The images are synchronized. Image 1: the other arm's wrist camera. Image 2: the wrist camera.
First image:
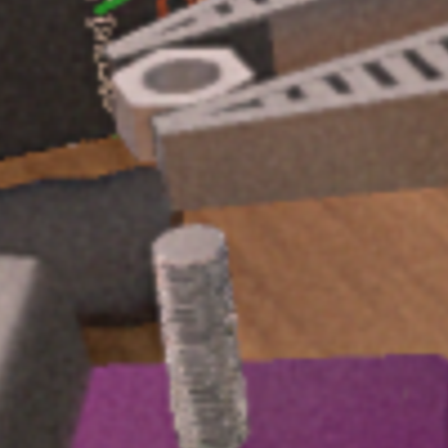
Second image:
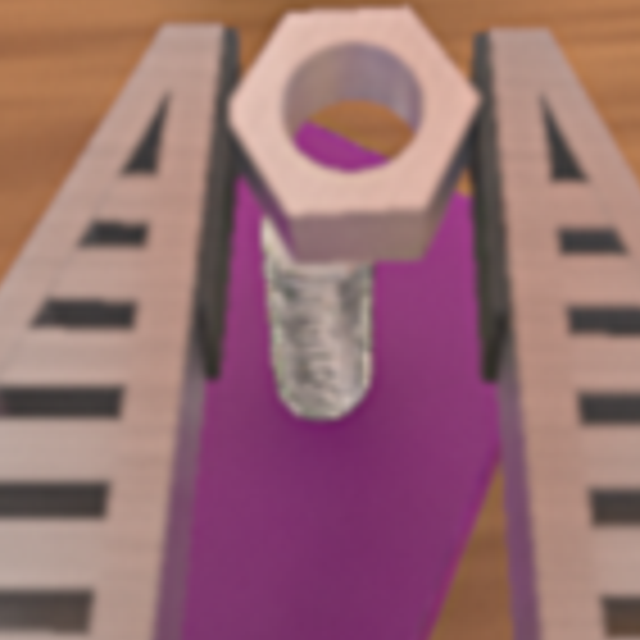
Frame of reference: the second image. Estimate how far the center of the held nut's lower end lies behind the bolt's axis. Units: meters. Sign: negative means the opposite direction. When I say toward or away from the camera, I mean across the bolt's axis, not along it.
-0.0017

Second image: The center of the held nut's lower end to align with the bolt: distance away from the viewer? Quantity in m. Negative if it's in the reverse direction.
0.0017

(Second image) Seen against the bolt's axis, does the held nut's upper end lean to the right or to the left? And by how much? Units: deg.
2 degrees left
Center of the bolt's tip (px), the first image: (189, 242)
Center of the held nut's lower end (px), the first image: (187, 133)
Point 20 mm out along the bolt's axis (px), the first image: (169, 74)
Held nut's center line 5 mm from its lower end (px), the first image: (183, 91)
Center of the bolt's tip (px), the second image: (319, 224)
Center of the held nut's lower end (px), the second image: (354, 161)
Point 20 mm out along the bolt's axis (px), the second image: (315, 62)
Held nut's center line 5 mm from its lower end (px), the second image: (353, 120)
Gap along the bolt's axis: 0.0117 m
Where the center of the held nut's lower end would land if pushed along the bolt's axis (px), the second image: (353, 248)
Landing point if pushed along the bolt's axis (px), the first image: (198, 228)

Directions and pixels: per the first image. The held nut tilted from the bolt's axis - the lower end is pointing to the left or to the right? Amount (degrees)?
1 degree left

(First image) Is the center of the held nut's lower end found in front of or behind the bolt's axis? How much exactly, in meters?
0.0027 m behind

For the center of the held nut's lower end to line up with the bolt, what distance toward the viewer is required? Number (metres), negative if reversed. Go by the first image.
0.0027
